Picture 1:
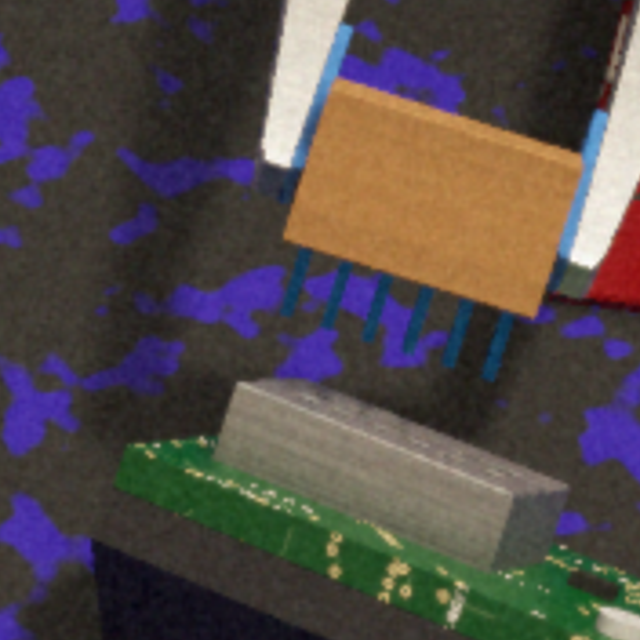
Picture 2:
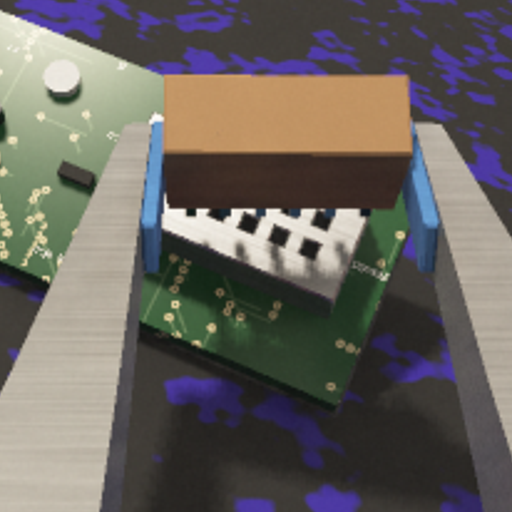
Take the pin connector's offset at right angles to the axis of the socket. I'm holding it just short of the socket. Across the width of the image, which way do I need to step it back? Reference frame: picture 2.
To the left.
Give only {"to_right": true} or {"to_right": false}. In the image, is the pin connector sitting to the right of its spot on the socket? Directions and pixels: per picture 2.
{"to_right": true}
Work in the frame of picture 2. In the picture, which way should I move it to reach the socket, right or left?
left
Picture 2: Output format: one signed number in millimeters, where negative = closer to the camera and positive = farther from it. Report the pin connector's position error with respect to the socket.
-2.1
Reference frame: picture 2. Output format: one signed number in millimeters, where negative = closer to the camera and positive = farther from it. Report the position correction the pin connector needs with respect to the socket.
2.1
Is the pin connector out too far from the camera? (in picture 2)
No
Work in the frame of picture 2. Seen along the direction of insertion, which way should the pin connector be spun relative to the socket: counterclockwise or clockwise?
It should be spun clockwise.
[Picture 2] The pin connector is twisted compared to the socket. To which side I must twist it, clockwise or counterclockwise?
Clockwise
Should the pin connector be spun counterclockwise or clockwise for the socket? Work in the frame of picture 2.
Clockwise
